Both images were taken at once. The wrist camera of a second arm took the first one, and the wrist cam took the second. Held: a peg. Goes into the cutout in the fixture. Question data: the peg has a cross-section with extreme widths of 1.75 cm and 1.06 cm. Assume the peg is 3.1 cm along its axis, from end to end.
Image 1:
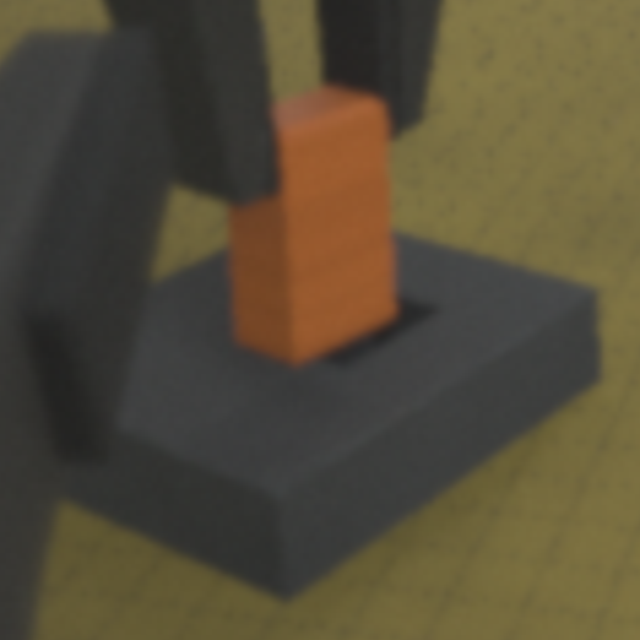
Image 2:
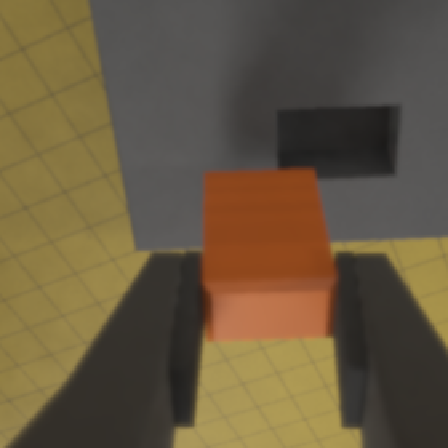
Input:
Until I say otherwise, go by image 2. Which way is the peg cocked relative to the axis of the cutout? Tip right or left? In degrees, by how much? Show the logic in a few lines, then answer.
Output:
Tip at (258, 194)
30 mm back along its center line: (270, 314)
If it were straight, that would be at (261, 316)
The difference has a component of 9.1 px right
At about 7.49 px/mm, that's 9.1 / 7.49 = 1.2 mm
Its rear end leans asin(1.2 / 30) = 2° that way, so its tip points left
=> Left, 2°
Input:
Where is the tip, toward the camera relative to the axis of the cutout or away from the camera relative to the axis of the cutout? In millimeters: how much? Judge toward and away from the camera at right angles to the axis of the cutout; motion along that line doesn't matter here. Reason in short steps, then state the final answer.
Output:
Image 2: tip at (258, 194), cutout at (337, 144)
Image 1: tip at (317, 336), cutout at (358, 324)
Let g be the gap along the axis, d the offset away from image 2's camera, and s the offset to the right in image 2
s ≈ -13.8 mm
In image 2 it looks 5.3 mm out along the axis: 0.49 g + 0.87 d + 0.1 s = 5.3
In image 1 it looks -1.1 mm out along the axis: 0.9 g - 0.28 d + 0.34 s = -1.1
Solving: g = 5.4 mm, d = 4.6 mm
=> Away, 4.6 mm
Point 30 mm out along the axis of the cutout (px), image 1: (342, 115)
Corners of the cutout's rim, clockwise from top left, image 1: (271, 341), (371, 285), (442, 308), (343, 366)
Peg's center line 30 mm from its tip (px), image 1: (304, 110)
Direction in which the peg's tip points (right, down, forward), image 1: [0.02, 0.95, 0.30]
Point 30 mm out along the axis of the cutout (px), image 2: (358, 253)
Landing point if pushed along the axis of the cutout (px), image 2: (258, 177)
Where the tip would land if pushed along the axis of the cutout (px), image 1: (320, 375)
